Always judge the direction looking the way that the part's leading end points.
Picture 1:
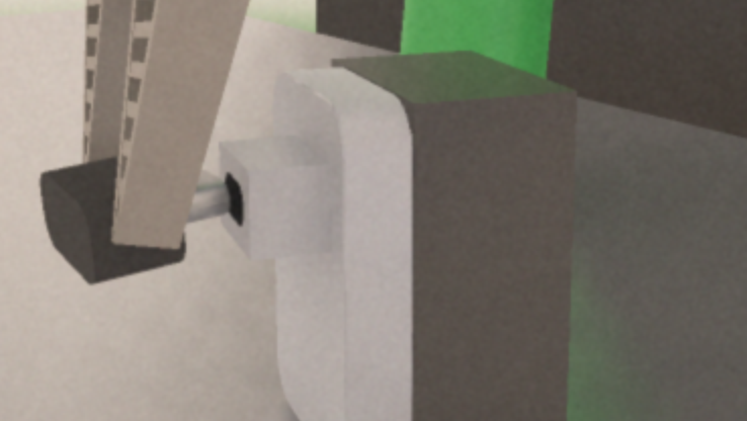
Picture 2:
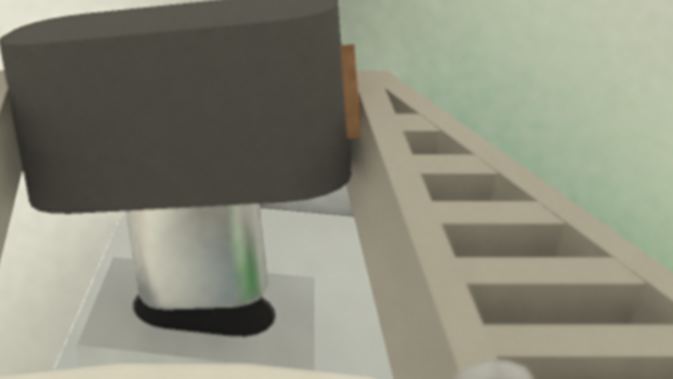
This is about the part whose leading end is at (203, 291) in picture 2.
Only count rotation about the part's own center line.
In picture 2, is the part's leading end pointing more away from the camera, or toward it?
away

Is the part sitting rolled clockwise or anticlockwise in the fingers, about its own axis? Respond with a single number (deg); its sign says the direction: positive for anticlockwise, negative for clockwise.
-9

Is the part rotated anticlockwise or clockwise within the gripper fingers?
clockwise
